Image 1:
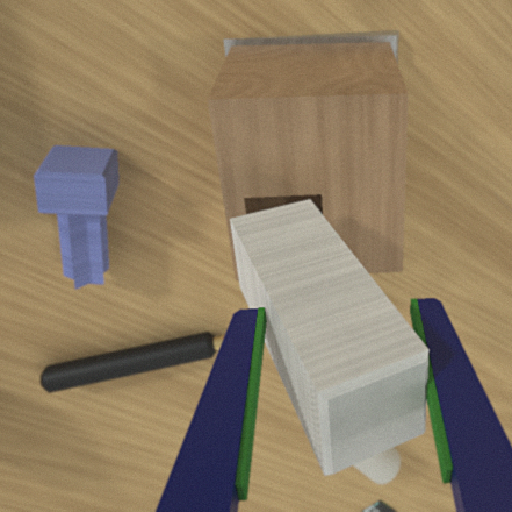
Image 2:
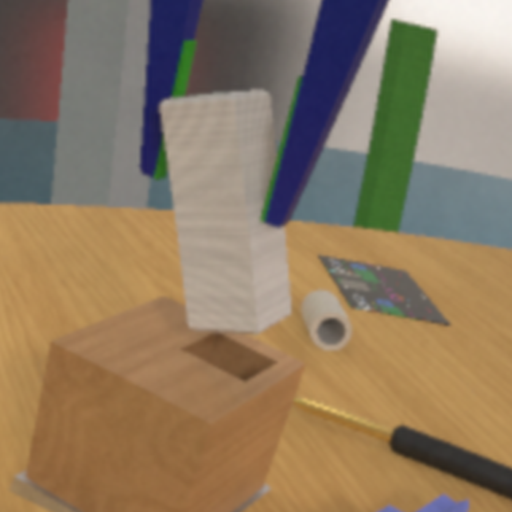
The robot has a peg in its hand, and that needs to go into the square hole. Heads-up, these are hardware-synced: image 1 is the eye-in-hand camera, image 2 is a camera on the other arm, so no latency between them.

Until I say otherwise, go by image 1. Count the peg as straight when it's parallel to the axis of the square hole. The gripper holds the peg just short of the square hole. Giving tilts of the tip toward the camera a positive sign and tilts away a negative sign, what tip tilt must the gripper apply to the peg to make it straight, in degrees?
+6°
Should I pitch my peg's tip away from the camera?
No.
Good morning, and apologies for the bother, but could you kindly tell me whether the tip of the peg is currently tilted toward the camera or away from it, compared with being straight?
Away
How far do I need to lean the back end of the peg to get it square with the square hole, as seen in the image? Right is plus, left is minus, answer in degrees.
-21°
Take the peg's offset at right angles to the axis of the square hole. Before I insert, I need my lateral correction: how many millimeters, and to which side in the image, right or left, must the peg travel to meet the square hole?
2.9 mm, right
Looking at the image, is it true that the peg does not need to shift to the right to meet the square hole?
No
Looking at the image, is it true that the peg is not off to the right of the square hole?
Yes
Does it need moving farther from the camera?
Yes.
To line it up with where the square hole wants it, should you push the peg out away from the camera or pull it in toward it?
Push out
